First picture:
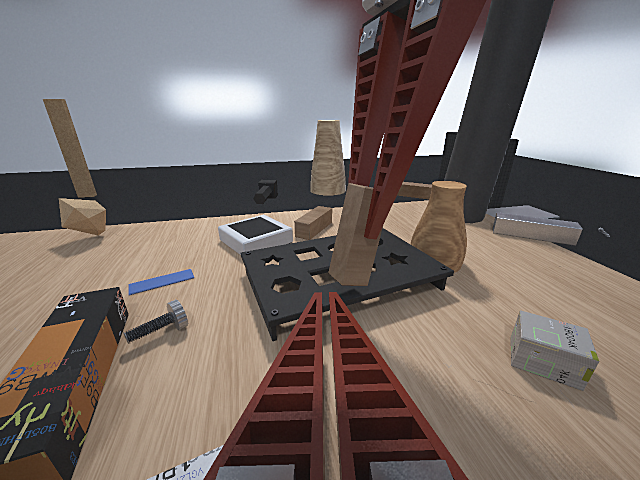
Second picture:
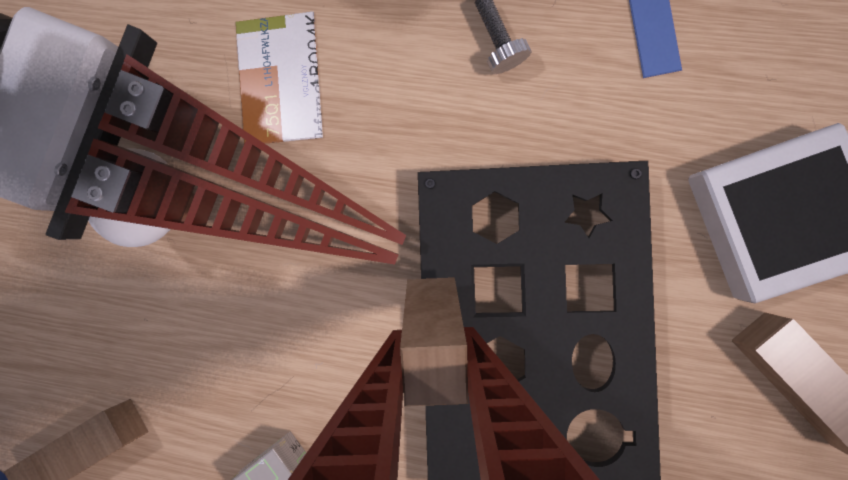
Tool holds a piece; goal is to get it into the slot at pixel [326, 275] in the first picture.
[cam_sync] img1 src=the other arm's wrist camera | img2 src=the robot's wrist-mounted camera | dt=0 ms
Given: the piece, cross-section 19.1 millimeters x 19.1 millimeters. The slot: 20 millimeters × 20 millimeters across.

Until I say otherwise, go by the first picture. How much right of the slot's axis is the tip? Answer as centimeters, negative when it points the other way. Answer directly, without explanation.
1.45

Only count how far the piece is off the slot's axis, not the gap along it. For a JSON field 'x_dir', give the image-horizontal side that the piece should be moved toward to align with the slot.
left

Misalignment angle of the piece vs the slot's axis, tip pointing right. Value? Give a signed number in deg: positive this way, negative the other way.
-11.1

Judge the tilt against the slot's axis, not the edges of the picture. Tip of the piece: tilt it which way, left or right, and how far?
11.1° to the right

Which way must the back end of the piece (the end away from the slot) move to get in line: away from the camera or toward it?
Toward it

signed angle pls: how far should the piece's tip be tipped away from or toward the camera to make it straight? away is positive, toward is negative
+12.2°

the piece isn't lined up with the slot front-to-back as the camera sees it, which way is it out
forward, toward the camera
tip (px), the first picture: [347, 279]
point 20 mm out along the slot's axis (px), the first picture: [326, 251]
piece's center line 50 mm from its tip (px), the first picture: [365, 204]
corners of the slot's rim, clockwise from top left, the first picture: [309, 271], [332, 266], [344, 278], [319, 284]
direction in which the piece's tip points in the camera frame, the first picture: [-0.20, 0.95, 0.22]
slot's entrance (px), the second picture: [498, 290]
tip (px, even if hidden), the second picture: [431, 300]
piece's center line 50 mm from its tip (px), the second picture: [434, 359]
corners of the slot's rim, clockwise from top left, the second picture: [474, 267], [521, 266], [523, 313], [475, 314]
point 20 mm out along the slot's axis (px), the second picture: [500, 295]
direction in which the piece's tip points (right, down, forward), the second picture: [0.00, -0.25, 0.97]
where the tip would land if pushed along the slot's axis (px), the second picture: [434, 297]
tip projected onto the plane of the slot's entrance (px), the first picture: [346, 294]

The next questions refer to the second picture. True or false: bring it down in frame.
False

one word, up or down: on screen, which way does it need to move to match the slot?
up
